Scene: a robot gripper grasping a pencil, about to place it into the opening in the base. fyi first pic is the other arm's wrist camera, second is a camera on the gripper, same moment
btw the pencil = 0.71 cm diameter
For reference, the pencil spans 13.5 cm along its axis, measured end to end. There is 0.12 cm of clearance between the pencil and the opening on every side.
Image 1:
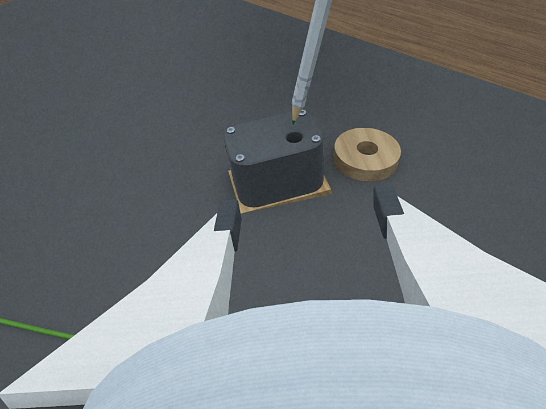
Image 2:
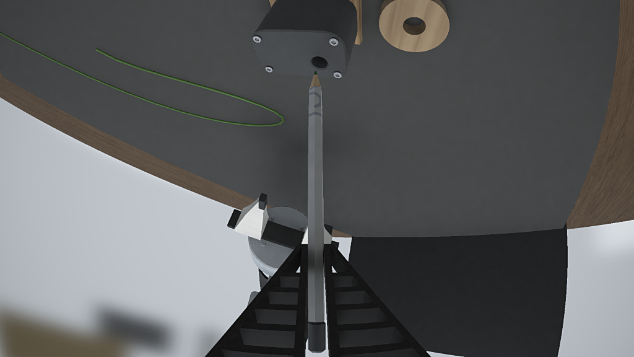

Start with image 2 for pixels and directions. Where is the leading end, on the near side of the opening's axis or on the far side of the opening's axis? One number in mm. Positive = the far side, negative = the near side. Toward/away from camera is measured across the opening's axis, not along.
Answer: -1
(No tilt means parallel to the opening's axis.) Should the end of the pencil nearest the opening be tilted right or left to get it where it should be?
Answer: right
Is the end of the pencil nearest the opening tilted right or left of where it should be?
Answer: left
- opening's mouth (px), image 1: [294, 136]
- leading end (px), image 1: [293, 124]
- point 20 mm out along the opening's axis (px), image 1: [292, 107]
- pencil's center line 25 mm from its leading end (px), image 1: [302, 84]
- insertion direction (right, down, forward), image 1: [0.09, 0.65, 0.75]
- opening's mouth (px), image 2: [319, 63]
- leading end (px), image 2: [315, 71]
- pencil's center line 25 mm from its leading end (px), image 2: [315, 109]
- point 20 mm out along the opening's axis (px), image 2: [309, 89]
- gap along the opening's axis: 8 mm
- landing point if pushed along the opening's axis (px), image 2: [319, 61]
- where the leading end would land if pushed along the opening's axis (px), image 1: [293, 135]
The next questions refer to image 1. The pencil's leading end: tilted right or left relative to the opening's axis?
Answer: left
